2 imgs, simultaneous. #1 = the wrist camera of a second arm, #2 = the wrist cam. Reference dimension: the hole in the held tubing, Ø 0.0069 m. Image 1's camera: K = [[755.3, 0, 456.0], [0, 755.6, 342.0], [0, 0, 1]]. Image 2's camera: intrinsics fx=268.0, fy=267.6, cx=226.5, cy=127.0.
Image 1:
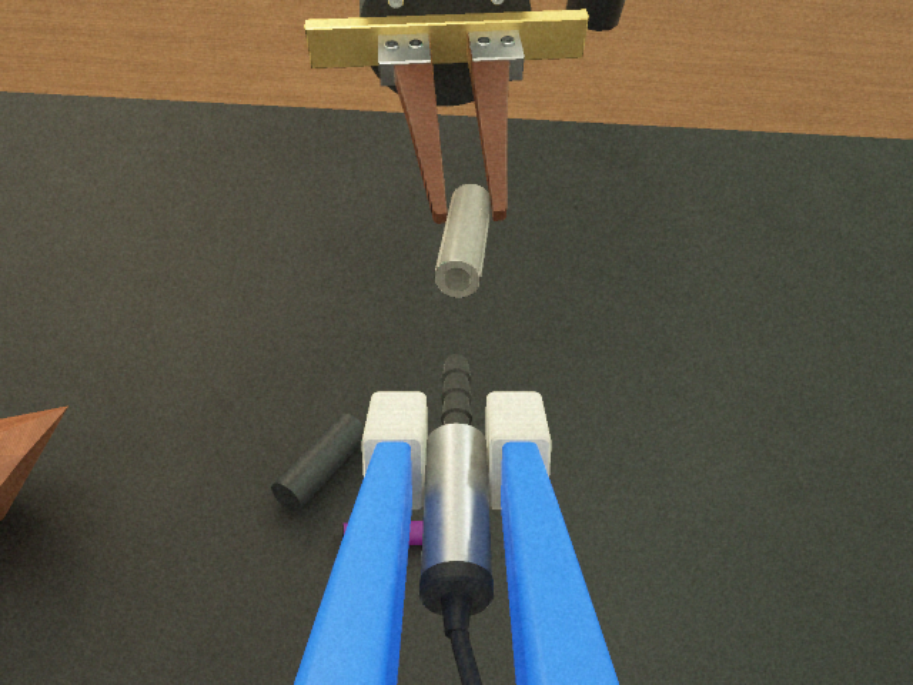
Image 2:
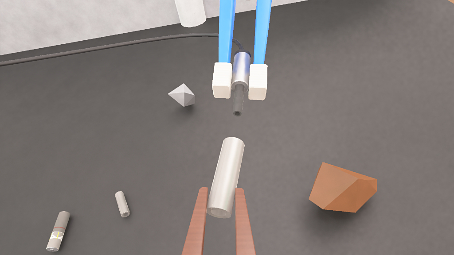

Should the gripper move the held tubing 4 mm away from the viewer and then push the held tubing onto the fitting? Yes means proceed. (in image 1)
No. Swing the held tubing's back end 6° to the left, pivoting on its leading end. Then make that move, and slide it straight on.
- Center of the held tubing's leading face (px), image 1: (457, 279)
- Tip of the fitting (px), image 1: (456, 362)
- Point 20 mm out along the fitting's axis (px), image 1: (456, 307)
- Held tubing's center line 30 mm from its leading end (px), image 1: (468, 217)
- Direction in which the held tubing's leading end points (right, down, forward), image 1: [-0.11, 0.64, -0.76]
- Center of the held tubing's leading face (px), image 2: (233, 143)
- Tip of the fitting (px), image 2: (237, 113)
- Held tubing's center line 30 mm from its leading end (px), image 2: (222, 195)
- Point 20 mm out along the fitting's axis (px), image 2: (234, 140)
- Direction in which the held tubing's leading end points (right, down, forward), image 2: [0.20, -0.76, 0.61]
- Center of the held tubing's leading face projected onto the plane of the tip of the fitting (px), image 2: (237, 108)
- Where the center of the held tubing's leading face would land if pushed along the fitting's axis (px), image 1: (457, 347)
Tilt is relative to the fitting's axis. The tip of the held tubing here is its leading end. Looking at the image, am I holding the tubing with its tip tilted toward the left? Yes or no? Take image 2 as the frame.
No
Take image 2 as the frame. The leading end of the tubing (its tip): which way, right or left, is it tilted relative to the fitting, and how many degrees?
Right, 6°
